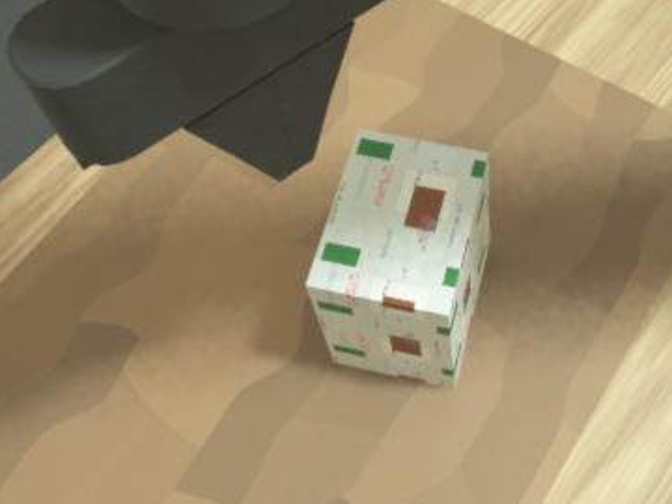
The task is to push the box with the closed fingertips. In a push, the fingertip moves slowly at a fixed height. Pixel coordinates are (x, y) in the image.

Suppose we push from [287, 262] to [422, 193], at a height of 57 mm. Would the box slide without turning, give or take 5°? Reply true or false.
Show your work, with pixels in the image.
In the image, it goes mostly right.
The center of mass is at [408, 262]. Projected to the push's height, it's at [407, 255].
The push's line passes above the center of mass.
Pushing right, above the center of mass, turns it clockwise.
Answer: false
